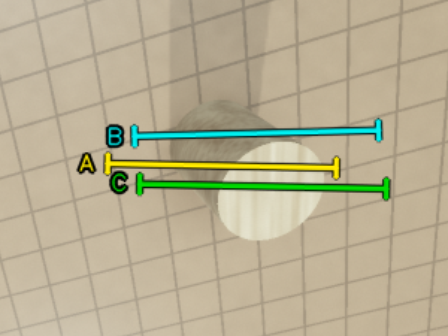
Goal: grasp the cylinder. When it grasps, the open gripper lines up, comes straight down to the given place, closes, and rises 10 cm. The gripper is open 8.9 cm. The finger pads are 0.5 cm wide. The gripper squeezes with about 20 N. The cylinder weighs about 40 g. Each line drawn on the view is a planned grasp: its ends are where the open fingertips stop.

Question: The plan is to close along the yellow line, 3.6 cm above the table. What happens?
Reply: It's held firmly, and lifts cleanly.
